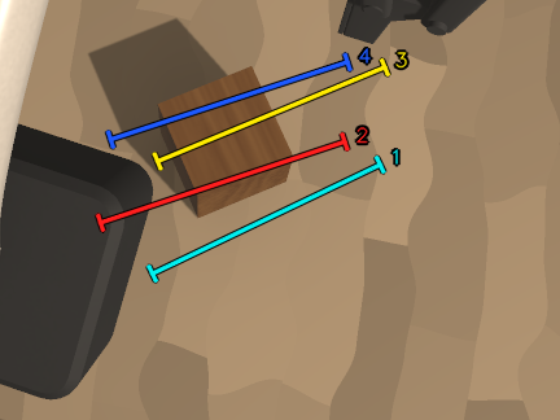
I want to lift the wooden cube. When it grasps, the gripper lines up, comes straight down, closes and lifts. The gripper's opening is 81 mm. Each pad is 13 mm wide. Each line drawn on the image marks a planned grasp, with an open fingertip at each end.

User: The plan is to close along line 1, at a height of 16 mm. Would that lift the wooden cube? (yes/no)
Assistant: no
